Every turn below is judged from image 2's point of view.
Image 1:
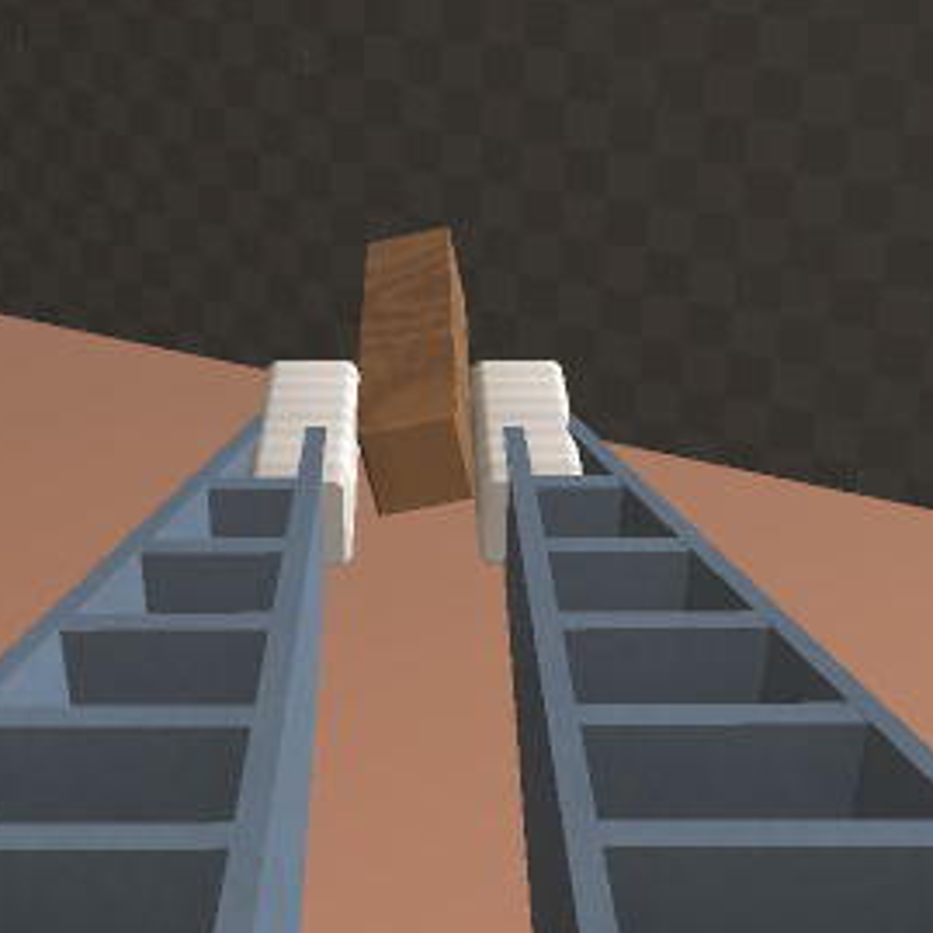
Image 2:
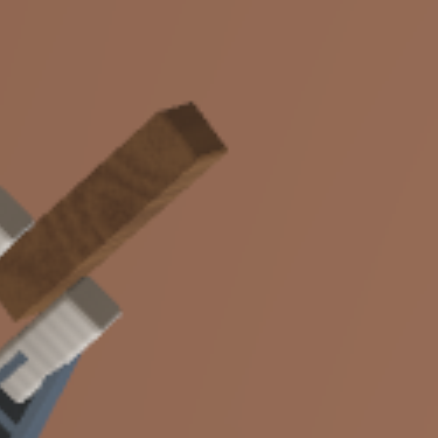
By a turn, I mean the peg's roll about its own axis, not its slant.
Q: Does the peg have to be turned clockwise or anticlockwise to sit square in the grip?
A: anticlockwise
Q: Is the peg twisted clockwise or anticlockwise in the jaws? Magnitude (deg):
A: 13° clockwise
